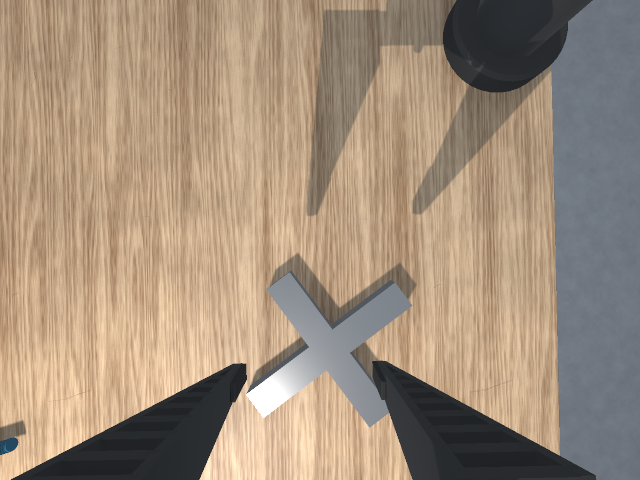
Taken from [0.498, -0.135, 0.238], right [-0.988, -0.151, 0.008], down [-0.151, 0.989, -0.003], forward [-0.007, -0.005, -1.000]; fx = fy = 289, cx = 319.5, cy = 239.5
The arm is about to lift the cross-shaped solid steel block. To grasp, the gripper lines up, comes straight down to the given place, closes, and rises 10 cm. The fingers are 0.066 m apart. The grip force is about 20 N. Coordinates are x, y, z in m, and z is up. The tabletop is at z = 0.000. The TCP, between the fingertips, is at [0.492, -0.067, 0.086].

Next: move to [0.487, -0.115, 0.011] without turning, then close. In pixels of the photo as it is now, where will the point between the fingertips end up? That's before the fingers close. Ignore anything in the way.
[326, 268]

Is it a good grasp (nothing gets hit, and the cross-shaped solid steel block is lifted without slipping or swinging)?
No.

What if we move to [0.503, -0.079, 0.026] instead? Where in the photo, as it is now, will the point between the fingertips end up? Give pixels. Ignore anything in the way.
[298, 314]

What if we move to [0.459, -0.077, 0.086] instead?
[373, 360]

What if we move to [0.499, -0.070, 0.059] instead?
[299, 344]

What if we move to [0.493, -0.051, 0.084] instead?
[302, 398]
